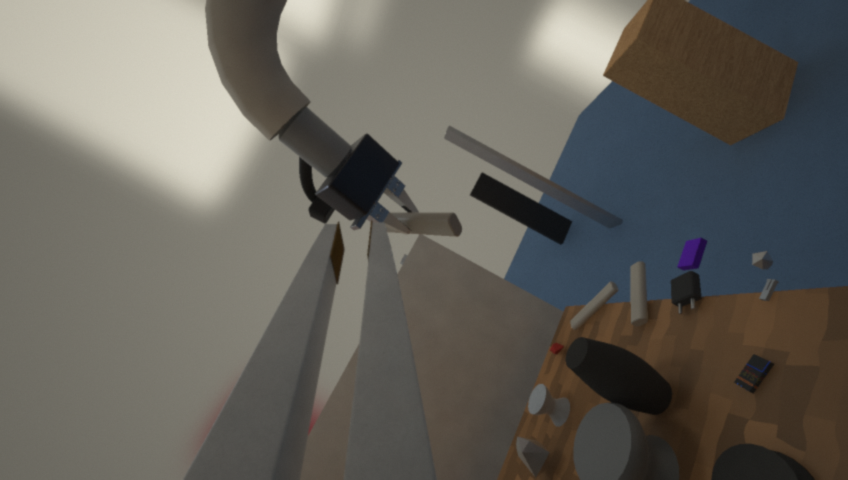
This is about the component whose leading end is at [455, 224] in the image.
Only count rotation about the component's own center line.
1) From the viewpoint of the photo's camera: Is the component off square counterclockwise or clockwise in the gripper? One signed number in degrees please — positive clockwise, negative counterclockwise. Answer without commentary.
12
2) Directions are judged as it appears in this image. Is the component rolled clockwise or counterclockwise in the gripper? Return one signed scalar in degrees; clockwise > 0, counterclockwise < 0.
12
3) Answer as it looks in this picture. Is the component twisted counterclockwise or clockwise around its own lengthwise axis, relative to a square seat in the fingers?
clockwise
